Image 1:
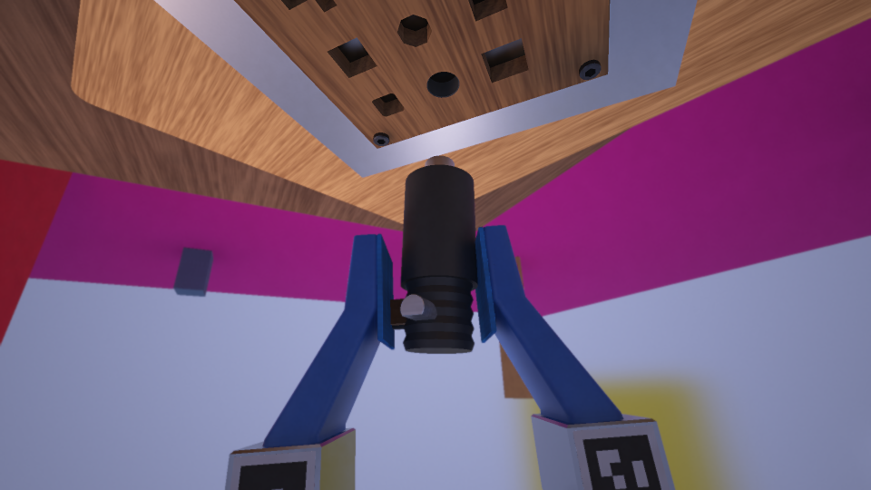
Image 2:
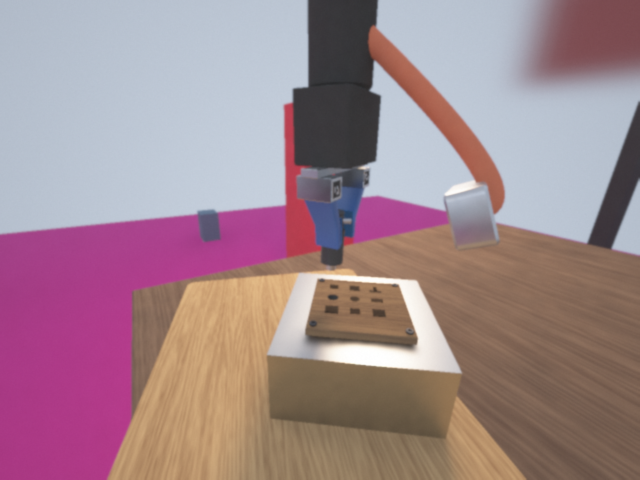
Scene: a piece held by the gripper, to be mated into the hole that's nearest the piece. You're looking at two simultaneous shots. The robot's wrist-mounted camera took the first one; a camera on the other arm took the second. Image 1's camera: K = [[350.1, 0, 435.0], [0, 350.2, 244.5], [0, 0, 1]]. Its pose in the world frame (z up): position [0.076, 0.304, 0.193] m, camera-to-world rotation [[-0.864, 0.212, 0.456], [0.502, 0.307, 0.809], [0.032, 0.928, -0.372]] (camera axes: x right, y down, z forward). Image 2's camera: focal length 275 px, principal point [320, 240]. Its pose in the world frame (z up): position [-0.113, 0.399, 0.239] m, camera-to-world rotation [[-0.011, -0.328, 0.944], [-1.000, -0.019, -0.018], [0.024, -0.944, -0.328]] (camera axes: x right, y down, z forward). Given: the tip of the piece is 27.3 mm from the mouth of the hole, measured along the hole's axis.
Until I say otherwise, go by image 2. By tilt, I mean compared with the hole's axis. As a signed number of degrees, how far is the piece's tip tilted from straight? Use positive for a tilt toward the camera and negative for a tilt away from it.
+2°
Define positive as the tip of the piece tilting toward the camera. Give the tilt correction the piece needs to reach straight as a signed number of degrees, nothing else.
-2
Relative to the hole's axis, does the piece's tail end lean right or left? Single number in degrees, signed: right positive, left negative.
+1
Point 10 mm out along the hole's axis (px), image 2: [333, 287]
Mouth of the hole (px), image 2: [333, 297]
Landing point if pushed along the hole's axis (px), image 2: [330, 295]
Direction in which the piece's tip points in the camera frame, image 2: [-0.04, 0.95, 0.29]
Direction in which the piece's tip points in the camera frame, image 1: [0.01, -0.93, 0.37]
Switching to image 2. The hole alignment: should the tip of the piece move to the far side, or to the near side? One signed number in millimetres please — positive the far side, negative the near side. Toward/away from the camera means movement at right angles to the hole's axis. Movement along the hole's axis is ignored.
-3.7
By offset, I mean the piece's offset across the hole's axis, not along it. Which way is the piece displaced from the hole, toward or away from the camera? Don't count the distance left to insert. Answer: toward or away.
away
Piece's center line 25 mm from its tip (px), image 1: [439, 239]
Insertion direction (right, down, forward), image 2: [-0.02, 0.94, 0.33]
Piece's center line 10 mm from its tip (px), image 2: [331, 258]
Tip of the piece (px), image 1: [439, 164]
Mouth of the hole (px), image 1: [443, 85]
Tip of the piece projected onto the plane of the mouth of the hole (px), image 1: [436, 95]
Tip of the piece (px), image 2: [331, 269]
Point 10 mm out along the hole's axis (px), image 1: [444, 109]
